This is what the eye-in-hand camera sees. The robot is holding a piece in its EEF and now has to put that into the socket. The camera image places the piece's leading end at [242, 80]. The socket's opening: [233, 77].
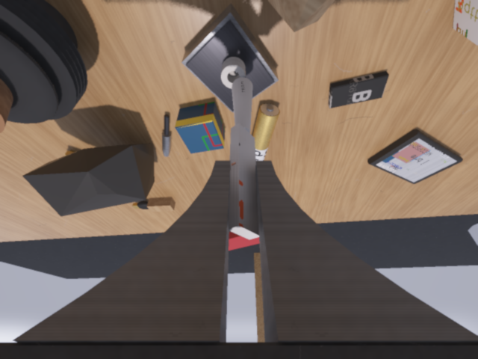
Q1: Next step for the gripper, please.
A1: Shift the piece 5 mm left and 1 mm toward the camera. Then push it straight in.
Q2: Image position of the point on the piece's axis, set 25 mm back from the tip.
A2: [242, 111]
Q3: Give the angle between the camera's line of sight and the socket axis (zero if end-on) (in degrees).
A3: 29°
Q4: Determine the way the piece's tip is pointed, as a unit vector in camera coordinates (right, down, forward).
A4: [0.00, -0.81, 0.58]
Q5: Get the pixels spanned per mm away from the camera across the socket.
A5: 1.9
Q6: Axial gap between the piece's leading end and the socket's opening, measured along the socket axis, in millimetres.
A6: 1 mm
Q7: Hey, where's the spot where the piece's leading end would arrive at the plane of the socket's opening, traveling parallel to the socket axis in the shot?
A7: [242, 79]
